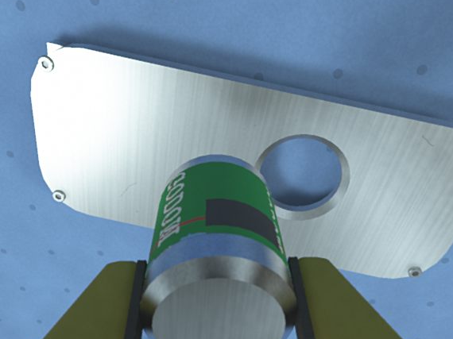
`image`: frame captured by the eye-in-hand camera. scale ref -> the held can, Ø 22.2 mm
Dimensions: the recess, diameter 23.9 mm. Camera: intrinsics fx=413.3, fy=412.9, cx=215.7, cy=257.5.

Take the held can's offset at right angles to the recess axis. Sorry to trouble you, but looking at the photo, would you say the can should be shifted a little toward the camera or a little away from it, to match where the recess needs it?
away

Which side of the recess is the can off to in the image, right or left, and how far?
Left, 19.5 mm

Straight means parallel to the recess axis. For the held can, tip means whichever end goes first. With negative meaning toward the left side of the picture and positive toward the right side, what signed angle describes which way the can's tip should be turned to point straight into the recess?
+8°

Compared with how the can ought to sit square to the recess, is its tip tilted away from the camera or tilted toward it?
Away from the camera

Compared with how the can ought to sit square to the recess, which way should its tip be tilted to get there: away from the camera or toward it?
Toward it

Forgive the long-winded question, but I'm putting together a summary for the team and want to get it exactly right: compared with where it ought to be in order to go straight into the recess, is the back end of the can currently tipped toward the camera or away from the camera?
Toward
